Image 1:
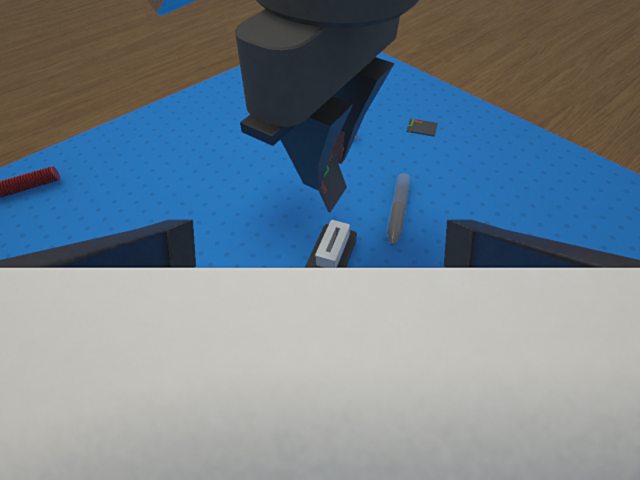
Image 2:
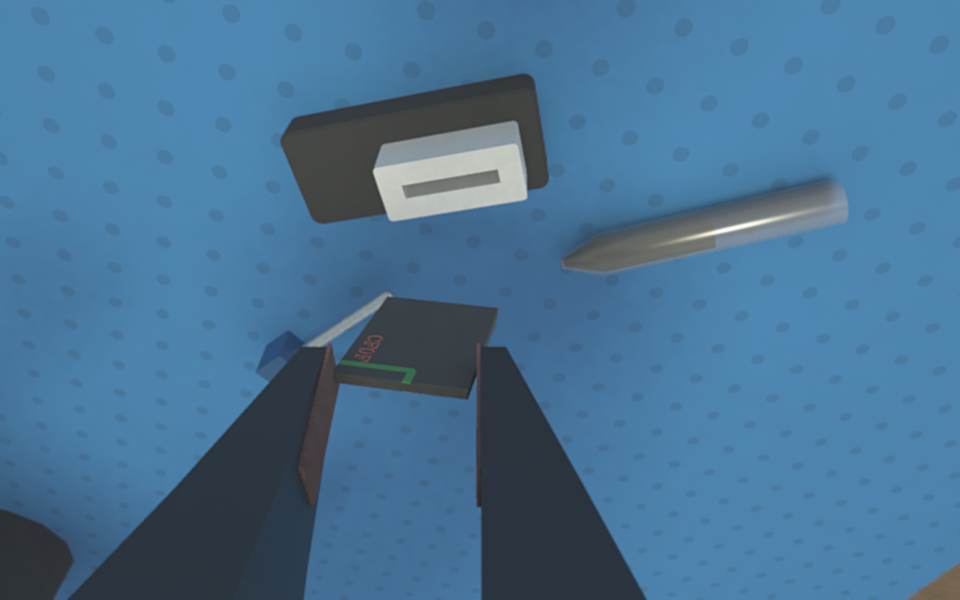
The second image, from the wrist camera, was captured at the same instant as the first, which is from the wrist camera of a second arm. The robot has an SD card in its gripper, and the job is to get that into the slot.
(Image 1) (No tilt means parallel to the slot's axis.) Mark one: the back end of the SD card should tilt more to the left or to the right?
right

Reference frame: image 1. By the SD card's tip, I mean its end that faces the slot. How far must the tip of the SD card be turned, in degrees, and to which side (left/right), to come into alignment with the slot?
16 degrees, left

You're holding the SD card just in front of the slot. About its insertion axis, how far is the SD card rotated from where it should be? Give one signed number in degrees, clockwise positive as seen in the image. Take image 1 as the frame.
+12°

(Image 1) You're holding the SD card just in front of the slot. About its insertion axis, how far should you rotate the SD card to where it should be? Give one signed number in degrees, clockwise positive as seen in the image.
-12°

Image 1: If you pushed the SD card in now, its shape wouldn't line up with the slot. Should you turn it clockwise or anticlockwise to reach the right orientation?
Turn it anticlockwise.

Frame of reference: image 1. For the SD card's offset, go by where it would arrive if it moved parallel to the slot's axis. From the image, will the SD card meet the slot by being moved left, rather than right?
Yes

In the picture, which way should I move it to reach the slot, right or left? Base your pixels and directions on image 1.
left
